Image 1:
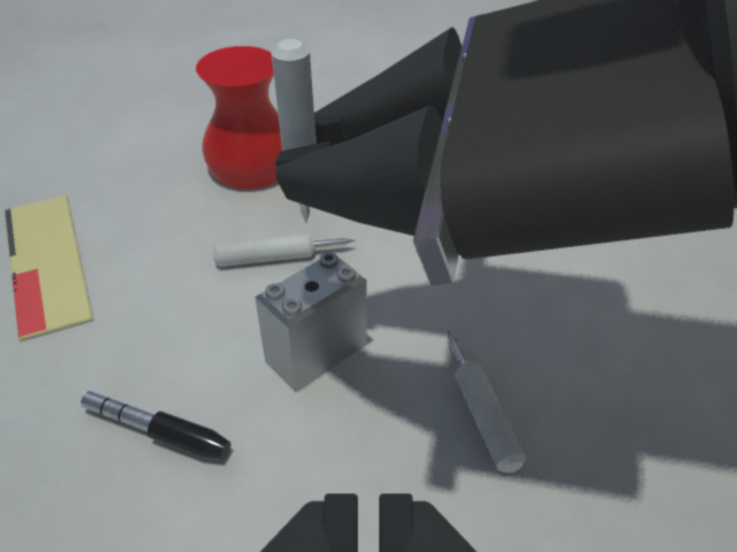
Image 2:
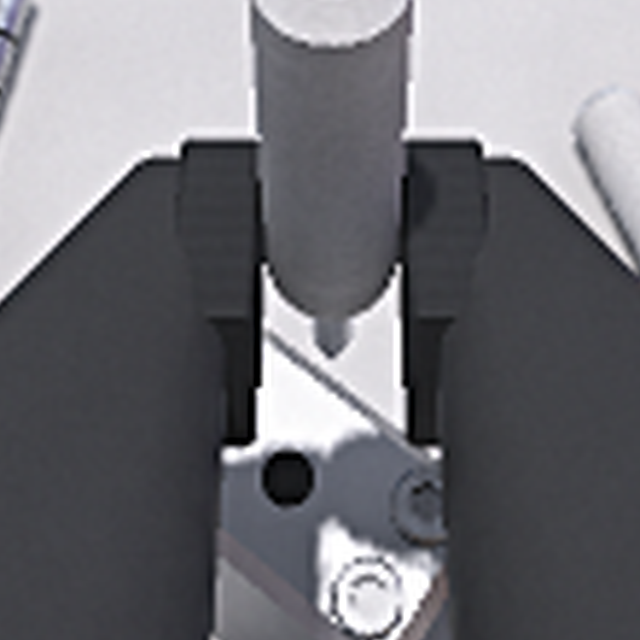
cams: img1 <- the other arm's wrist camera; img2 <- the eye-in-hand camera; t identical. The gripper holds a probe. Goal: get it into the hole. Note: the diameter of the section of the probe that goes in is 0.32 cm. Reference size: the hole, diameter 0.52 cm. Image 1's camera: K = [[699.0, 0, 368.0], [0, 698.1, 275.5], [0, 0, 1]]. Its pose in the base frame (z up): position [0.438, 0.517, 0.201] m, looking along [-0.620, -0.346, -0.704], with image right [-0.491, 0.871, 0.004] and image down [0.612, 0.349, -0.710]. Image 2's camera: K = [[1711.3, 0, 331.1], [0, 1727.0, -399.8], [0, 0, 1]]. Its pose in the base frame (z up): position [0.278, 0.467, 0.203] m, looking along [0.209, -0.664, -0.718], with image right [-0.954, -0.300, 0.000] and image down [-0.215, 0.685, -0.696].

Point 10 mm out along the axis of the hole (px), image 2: (285, 441)
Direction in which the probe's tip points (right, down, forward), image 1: [0.01, 0.71, 0.70]
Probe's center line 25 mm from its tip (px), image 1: (300, 159)
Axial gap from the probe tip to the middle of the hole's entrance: 26 mm
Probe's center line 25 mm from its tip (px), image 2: (331, 228)
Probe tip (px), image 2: (331, 358)
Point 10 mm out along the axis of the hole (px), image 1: (310, 266)
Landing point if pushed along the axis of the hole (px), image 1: (310, 277)
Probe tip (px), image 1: (306, 222)
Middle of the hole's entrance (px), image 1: (311, 286)
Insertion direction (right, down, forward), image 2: [0.00, 0.70, 0.72]

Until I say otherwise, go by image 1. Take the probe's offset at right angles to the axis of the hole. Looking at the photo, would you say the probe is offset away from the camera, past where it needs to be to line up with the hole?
Yes
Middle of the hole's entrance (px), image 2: (287, 478)
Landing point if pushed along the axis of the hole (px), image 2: (331, 459)

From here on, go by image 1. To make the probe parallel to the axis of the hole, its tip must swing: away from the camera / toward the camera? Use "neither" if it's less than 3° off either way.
neither
